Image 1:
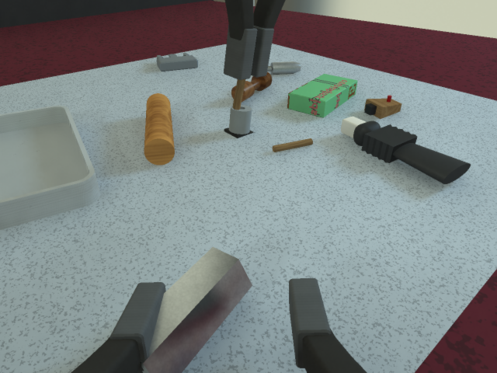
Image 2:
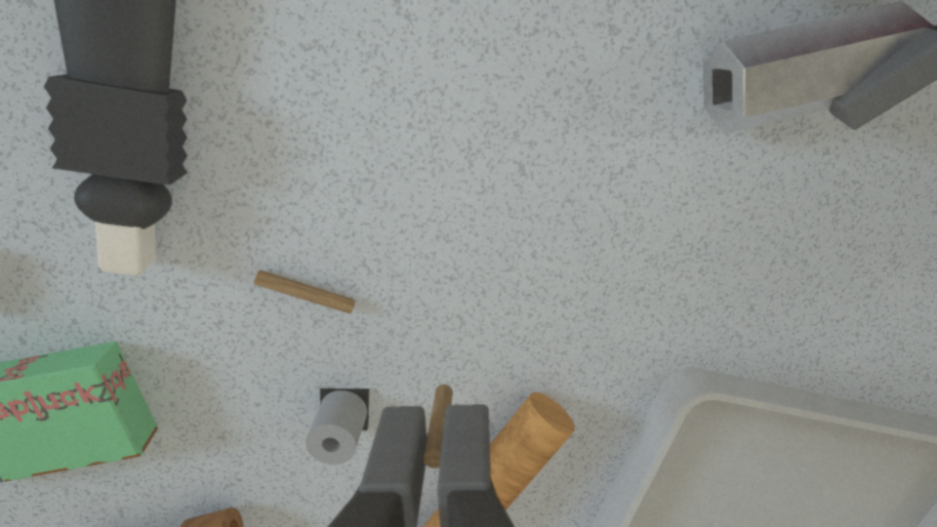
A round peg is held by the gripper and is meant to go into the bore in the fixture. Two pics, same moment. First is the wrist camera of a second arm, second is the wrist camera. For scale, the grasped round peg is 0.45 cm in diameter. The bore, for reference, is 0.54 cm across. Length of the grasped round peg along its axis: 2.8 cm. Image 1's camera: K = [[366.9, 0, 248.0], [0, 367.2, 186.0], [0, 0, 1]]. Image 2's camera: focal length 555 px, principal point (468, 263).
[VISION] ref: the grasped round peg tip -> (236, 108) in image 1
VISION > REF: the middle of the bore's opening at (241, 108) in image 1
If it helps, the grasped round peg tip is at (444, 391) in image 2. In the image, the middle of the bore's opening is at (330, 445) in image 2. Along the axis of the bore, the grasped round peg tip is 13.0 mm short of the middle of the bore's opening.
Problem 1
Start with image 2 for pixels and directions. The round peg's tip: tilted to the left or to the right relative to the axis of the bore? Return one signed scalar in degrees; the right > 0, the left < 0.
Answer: 2
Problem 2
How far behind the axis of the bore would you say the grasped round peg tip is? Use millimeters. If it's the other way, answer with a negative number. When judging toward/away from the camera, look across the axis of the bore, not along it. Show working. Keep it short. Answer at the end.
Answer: Image 2: tip at (444, 391), bore at (330, 445)
Image 1: tip at (236, 108), bore at (241, 108)
Let g be the gap along the axis, d the offset away from image 2's camera, and s the offset to the right in image 2
s ≈ 26.1 mm
In image 2 it looks -20.0 mm out along the axis: 0.68 g + 0.73 d - 0.08 s = -20.0
In image 1 it looks -0.6 mm out along the axis: 0.96 g + 0.25 d - 0.15 s = -0.6
Solving: g = 13.0 mm, d = -36.6 mm
So: -36.6
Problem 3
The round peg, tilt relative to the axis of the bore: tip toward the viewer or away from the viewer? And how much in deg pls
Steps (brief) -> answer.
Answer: If it were straight, the round peg would be seen about 36° from end-on
It's seen about 29° from end-on
Its tail end leans 36 - 29 = 7° toward the viewer, so its tip points away from the viewer
So: away, 7°
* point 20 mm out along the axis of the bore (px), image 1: (244, 78)
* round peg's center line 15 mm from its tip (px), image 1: (240, 82)
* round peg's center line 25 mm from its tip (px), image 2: (435, 450)
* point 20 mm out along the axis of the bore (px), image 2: (311, 497)
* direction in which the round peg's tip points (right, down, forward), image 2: [0.03, -0.27, 0.96]
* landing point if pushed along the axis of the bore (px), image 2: (447, 363)
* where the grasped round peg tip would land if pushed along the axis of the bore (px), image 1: (234, 130)
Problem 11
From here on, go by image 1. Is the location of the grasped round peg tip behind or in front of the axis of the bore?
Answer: in front
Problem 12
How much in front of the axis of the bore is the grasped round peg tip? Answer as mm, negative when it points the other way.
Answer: 45.0
